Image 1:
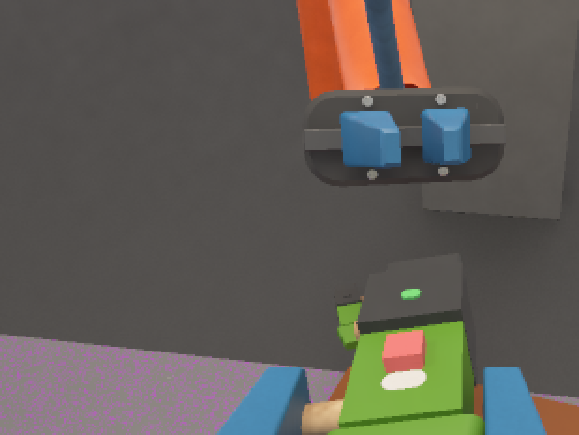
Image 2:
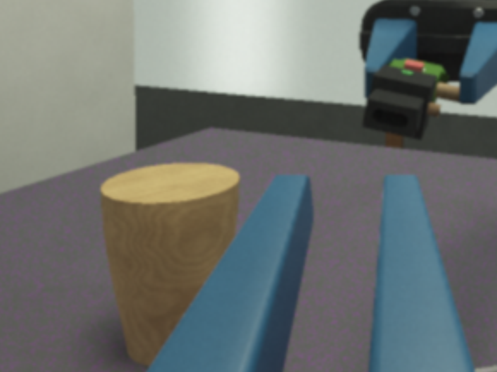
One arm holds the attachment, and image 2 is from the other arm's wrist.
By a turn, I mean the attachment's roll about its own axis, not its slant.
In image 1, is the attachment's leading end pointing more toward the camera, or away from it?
Away

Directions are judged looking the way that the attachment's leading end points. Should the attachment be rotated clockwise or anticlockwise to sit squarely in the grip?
Clockwise
